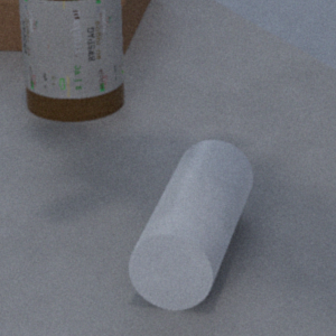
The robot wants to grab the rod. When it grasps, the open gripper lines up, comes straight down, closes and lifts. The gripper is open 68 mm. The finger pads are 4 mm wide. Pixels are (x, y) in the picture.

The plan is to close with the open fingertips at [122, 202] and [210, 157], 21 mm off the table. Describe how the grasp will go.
It slips out as the fingers close.
